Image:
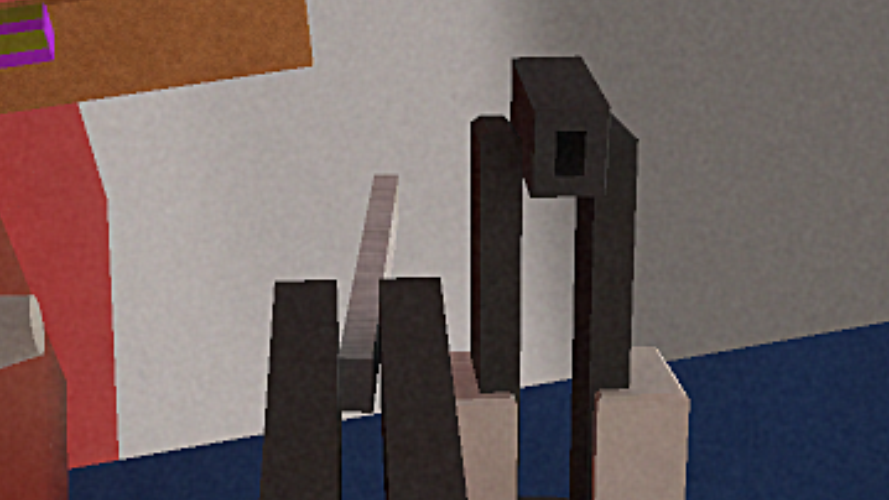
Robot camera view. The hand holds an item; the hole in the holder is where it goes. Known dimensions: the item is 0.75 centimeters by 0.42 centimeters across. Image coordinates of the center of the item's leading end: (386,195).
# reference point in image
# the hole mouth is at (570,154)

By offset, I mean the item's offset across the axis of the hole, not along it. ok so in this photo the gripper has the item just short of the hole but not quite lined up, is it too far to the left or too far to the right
too far to the left
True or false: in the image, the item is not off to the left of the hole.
False
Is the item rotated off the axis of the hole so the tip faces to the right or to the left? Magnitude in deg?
Right, 4°
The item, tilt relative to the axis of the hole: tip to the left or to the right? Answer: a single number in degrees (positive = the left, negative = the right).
-4
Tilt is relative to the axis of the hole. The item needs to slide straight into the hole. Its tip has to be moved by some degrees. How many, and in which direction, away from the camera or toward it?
5 degrees, toward the camera.
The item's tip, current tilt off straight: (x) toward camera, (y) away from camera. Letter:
y
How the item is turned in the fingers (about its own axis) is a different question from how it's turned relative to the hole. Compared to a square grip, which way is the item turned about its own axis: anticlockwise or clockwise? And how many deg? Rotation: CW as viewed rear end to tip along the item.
0°
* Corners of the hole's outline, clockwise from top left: (556,131), (586,130), (584,176), (554,176)
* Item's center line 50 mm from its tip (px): (367,313)
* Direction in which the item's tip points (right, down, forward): [0.05, -0.35, 0.94]
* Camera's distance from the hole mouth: 22.7 cm
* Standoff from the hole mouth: 2.1 mm
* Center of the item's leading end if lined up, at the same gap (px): (572,158)
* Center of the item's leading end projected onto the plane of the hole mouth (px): (386,190)
